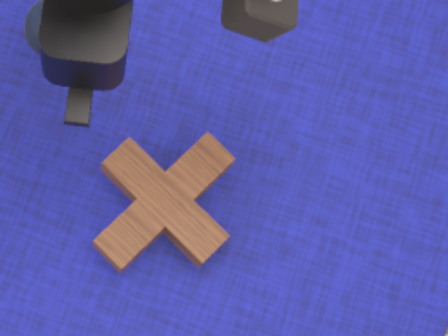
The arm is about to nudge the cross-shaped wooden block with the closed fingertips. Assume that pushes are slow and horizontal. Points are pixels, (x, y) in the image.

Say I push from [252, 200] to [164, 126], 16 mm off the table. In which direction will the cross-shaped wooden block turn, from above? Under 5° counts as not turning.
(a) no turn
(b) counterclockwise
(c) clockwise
b
